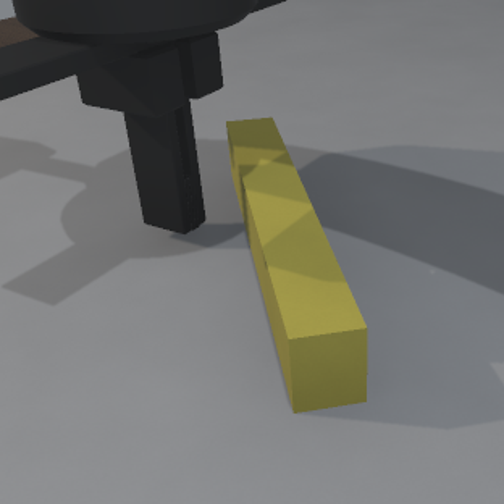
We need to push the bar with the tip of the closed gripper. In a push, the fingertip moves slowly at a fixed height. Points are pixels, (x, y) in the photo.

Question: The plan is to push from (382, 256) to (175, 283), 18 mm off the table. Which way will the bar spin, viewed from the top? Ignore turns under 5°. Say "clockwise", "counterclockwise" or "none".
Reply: clockwise
